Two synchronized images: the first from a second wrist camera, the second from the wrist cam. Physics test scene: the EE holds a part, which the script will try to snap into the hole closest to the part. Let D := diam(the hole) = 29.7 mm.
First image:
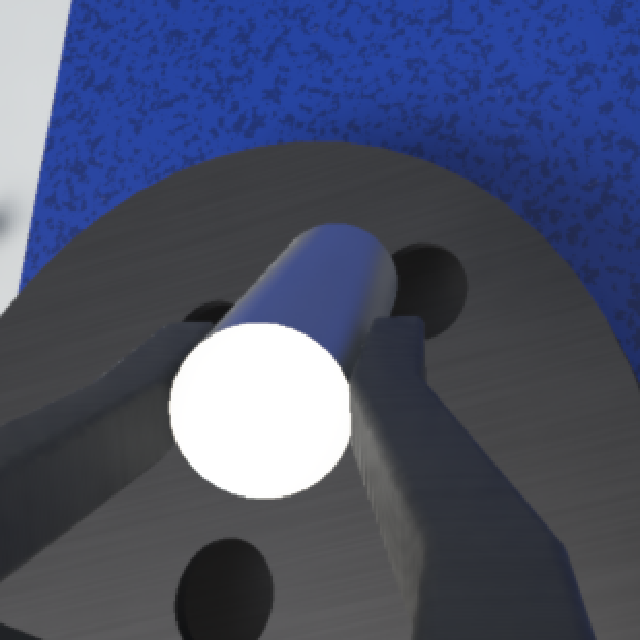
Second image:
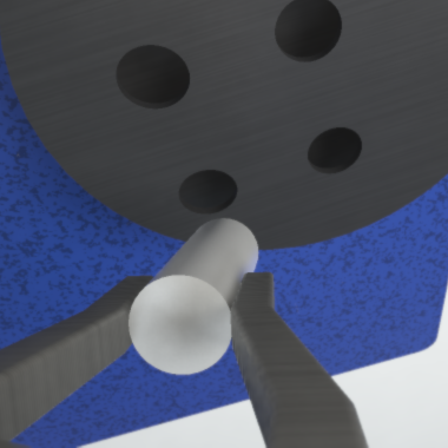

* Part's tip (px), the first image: [337, 282]
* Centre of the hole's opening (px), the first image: [419, 290]
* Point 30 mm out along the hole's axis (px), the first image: [383, 264]
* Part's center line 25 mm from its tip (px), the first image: [316, 318]
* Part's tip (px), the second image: [223, 252]
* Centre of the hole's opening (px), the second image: [208, 192]
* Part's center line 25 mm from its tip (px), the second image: [211, 272]
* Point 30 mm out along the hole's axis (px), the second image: [214, 234]
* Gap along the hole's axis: 51.2 mm
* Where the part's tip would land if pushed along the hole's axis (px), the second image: [212, 176]
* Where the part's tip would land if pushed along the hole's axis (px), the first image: [407, 325]
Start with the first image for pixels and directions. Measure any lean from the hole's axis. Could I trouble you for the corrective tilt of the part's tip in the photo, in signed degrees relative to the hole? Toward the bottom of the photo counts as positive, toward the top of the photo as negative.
+32°
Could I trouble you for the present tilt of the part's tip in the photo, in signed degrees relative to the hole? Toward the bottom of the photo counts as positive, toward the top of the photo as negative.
-32°
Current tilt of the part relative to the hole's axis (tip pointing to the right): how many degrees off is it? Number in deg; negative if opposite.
-12
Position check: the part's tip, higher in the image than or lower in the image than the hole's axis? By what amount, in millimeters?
10.1 mm lower
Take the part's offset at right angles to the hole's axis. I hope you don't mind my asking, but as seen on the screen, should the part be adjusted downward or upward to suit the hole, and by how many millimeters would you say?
Upward, 10.1 mm
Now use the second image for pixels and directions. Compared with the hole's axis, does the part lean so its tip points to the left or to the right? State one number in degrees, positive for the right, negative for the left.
13
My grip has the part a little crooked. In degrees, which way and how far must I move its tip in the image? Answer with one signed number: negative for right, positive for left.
13°
